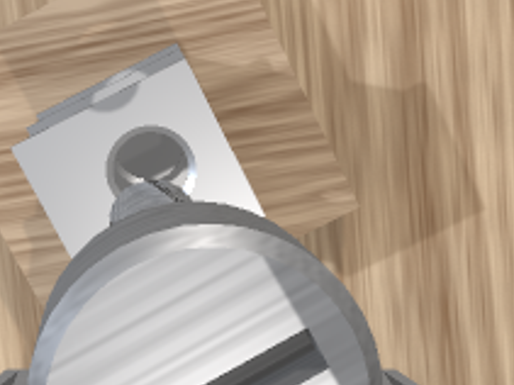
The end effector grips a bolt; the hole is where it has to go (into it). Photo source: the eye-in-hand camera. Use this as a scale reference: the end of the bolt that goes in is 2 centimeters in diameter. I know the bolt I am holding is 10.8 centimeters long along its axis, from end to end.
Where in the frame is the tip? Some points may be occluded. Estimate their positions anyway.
[153, 222]

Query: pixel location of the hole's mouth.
[151, 170]

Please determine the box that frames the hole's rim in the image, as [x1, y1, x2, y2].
[113, 132, 189, 207]

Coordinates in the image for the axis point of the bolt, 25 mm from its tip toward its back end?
[160, 245]

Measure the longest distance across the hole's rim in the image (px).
76 px

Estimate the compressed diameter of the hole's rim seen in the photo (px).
74 px

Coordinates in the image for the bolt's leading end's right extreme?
[194, 221]

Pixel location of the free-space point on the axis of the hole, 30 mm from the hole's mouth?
[152, 194]

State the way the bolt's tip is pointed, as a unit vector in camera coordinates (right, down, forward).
[-0.06, -0.09, 0.99]

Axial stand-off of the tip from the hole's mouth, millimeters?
Can't tell exactly from nearly end-on: about 37 to 64 mm. A look from the side would help.

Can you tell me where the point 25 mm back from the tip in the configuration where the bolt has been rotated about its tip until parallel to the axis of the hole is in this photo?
[154, 255]

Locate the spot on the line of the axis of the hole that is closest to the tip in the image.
[153, 222]

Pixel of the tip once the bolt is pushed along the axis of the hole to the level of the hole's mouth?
[150, 170]

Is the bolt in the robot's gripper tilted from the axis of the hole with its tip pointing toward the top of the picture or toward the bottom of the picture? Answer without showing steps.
down

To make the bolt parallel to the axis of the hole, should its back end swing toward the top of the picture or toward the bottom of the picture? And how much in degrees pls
down, 5°

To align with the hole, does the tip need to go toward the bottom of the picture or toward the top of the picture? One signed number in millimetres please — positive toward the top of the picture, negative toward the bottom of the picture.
0.0

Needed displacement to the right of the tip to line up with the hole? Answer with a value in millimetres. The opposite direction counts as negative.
0.0

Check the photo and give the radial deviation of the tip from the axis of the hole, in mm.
0.1 mm
